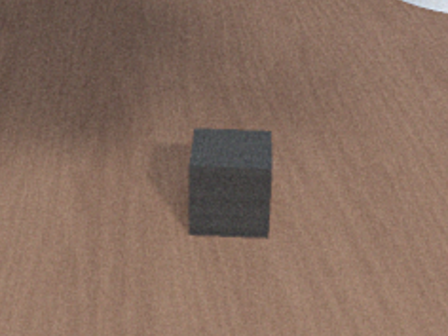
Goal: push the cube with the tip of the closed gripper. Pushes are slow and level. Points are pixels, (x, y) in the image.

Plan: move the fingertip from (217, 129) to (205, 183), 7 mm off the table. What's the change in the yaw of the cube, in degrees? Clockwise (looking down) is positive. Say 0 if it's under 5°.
-30
